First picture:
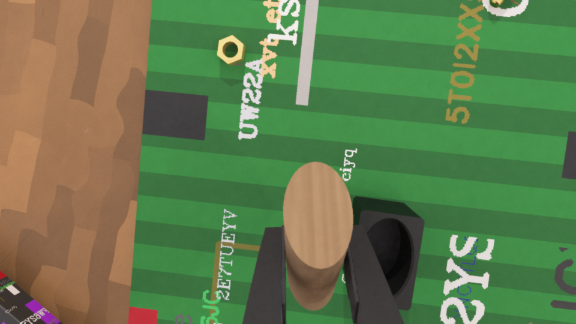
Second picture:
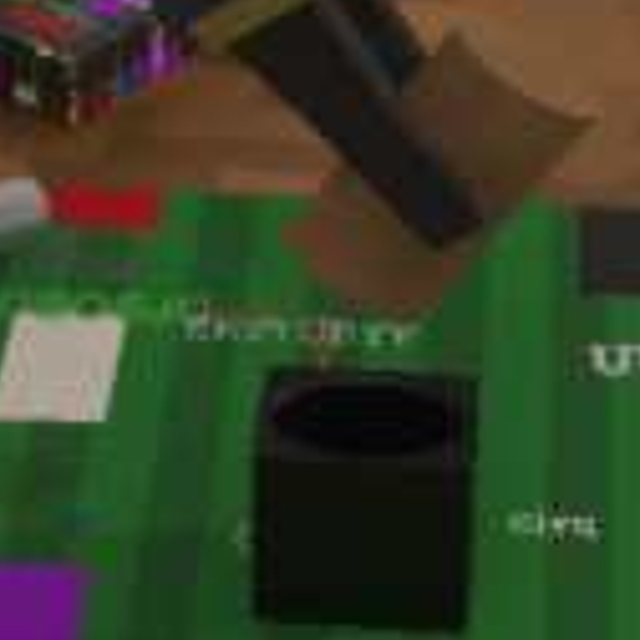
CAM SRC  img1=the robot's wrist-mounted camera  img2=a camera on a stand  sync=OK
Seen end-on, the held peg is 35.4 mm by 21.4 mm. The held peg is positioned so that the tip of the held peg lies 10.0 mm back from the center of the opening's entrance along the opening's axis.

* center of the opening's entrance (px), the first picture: (385, 260)
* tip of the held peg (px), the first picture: (311, 267)
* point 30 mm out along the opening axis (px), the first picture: (398, 284)
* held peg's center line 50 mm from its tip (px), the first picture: (316, 223)
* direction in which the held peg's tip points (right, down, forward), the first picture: [0.02, 0.50, 0.87]
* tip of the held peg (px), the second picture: (356, 272)
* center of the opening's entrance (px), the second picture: (366, 415)
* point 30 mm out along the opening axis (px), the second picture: (367, 287)
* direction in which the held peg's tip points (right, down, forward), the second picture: [-0.58, 0.74, 0.34]
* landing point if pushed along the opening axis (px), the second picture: (356, 312)
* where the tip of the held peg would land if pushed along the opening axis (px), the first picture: (312, 260)
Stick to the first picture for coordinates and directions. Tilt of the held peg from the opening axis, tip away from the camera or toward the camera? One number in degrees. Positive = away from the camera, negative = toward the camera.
+33
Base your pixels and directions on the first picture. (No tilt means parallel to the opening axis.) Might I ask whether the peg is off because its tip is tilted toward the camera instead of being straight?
No
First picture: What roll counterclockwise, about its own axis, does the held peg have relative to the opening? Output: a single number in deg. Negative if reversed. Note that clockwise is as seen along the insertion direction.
+10
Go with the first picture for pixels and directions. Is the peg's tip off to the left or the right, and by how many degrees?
The left, 10°
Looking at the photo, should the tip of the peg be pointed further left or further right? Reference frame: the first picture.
It should be pointed further right.
